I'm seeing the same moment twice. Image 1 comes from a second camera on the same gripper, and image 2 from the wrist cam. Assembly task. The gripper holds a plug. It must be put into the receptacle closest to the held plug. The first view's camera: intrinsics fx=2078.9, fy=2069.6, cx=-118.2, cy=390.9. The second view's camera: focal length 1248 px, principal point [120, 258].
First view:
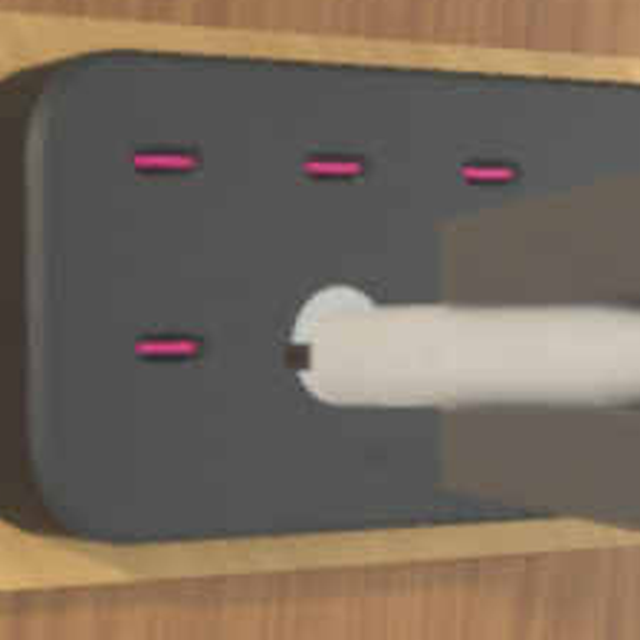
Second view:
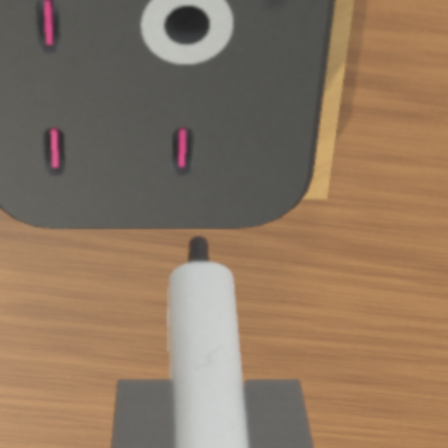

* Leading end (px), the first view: [320, 356]
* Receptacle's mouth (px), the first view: [171, 347]
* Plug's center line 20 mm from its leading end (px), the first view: [470, 355]
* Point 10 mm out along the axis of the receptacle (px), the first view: [231, 346]
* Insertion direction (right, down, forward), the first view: [-0.45, -0.01, 0.89]
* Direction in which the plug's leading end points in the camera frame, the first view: [-0.41, -0.01, 0.91]
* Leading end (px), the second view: [197, 257]
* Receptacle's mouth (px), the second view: [182, 151]
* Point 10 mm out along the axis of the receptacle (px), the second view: [185, 195]
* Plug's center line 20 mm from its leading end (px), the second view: [204, 374]
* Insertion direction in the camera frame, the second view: [0.00, -0.67, 0.74]
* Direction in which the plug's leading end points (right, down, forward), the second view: [0.00, -0.70, 0.71]
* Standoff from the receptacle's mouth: 23.1 mm
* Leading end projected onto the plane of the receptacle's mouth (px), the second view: [190, 151]
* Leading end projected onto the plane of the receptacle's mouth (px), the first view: [171, 358]
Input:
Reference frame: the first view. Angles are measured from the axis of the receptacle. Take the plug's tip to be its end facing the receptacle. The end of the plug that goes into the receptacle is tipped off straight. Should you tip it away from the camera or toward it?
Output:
toward
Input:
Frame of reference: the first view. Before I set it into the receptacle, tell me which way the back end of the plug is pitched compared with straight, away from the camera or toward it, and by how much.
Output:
Toward the camera by 2°
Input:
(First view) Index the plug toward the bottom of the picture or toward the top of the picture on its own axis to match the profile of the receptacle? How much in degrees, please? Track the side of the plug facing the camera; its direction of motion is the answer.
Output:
0°
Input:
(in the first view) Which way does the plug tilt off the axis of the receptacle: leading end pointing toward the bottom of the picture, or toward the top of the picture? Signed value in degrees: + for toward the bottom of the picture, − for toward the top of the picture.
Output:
0
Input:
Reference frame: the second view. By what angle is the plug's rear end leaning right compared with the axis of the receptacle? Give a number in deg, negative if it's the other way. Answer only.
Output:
0
